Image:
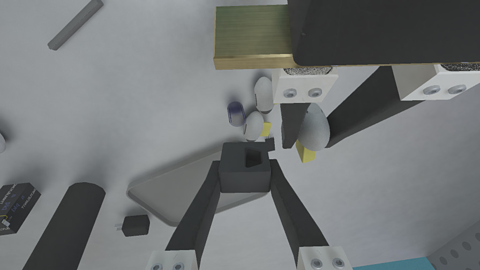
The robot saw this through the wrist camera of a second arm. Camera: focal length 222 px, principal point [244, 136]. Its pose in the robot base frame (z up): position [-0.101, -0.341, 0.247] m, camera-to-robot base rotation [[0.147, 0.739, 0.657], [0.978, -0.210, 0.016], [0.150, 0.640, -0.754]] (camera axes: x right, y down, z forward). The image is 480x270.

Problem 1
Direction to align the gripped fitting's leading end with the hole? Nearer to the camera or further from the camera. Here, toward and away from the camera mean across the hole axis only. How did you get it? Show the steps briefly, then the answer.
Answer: Tip at [305, 154], hole at [253, 156]
Gap along the axis ≈ 0.4 mm
Pushed straight in, it lands at [305, 154]
Its miss has a component of 5.6 px further from the camera
Scale that way ≈ 0.77 px/mm
Offset = 5.6 / 0.77 = 7.3 mm
Final answer: nearer
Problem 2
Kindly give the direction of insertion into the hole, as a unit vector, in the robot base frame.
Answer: [0.96, -0.15, 0.22]
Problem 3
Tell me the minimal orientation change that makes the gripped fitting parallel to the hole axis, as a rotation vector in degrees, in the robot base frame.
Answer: [0, 0, 0]
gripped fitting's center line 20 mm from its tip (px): [308, 128]
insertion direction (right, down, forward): [0.02, 0.88, 0.47]
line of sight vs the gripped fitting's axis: 58°
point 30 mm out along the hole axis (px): [253, 116]
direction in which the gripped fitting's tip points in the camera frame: [0.02, 0.88, 0.47]
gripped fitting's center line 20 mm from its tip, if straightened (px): [308, 128]
